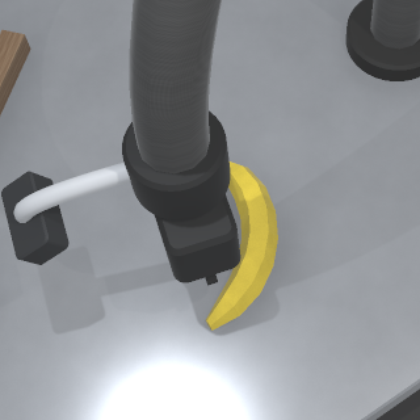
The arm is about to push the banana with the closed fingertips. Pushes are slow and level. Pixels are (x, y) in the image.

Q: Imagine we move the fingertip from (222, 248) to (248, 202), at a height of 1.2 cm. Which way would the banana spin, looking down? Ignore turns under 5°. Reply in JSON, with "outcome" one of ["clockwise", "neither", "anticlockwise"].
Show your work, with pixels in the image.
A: In the image, it goes mostly up.
The center of mass is at (249, 238).
The push's line passes left of the center of mass.
Pushing up, left of the center of mass, turns it clockwise.
Answer: {"outcome": "clockwise"}
